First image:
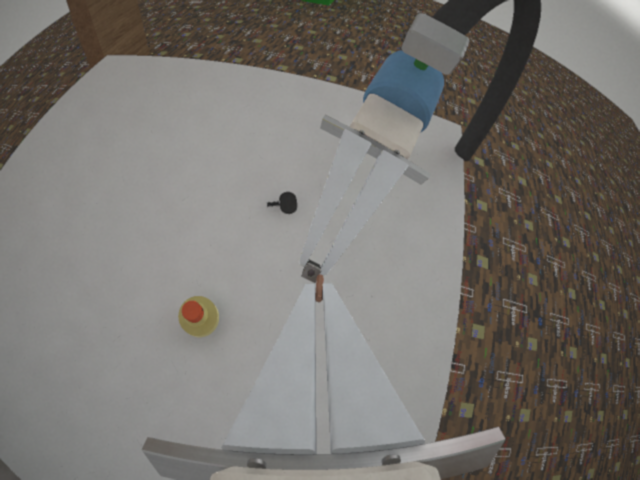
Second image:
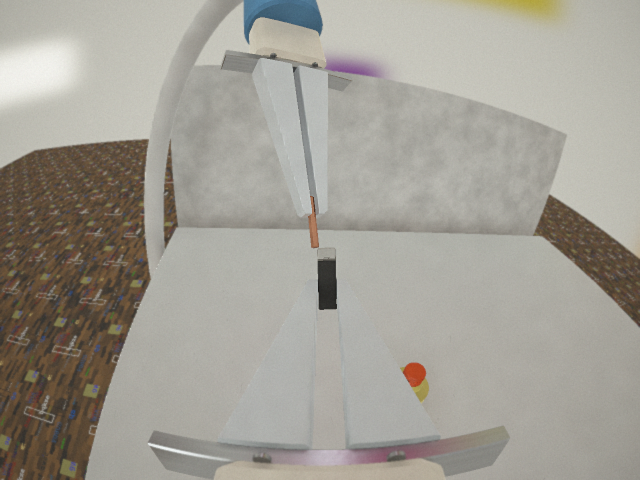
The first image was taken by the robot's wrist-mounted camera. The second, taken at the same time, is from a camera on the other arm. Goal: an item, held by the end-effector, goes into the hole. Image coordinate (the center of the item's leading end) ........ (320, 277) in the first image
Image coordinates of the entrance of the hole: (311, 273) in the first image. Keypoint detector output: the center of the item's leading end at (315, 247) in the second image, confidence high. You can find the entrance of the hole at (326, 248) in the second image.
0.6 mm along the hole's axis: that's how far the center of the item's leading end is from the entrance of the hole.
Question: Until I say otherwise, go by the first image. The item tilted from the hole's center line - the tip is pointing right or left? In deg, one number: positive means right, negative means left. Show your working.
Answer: Tip at (320, 277)
30 mm back along its center line: (318, 298)
If it were straight, that would be at (321, 285)
The difference has a component of 2.6 px left
At about 1.79 px/mm, that's 2.6 / 1.79 = 1.5 mm
Its rear end leans asin(1.5 / 30) = 3° that way, so its tip points right
=> 3
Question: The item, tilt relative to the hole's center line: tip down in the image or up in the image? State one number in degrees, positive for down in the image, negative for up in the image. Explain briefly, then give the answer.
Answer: Tip at (320, 277)
30 mm back along its center line: (318, 298)
If it were straight, that would be at (321, 285)
The difference has a component of 13.5 px down in the image
At about 1.75 px/mm, that's 13.5 / 1.75 = 7.7 mm
Its rear end leans asin(7.7 / 30) = 15° that way, so its tip points up in the image
=> -15
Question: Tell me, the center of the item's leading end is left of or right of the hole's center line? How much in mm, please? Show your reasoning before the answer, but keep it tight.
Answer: Tip at (320, 277), hole at (311, 273)
Gap along the axis ≈ 0.6 mm
Pushed straight in, it lands at (320, 277)
Its miss has a component of 9.0 px right
Scale that way ≈ 1.53 px/mm
Offset = 9.0 / 1.53 = 5.9 mm
=> Right, 5.9 mm
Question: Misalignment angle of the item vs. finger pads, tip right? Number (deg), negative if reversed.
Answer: 3
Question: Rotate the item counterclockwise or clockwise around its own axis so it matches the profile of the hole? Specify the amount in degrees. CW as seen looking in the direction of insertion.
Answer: Can't tell exactly from this view: somewhere between 30° clockwise and 3° counterclockwise. A closer look or another angle would help.
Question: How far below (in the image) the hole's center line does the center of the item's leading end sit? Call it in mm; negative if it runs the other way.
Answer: 2.3
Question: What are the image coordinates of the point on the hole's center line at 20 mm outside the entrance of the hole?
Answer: (311, 278)
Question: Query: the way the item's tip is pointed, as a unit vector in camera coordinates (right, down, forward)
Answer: [0.04, -0.27, 0.96]
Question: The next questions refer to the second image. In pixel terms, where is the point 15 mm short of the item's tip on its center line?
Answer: (312, 222)
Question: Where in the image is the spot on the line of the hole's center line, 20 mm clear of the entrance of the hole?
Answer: (325, 213)
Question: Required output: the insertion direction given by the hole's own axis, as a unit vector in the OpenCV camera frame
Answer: [0.03, 1.00, 0.04]
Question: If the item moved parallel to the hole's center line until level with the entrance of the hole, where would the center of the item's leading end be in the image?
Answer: (315, 248)
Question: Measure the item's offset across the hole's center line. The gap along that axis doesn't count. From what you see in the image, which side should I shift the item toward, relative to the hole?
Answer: The right
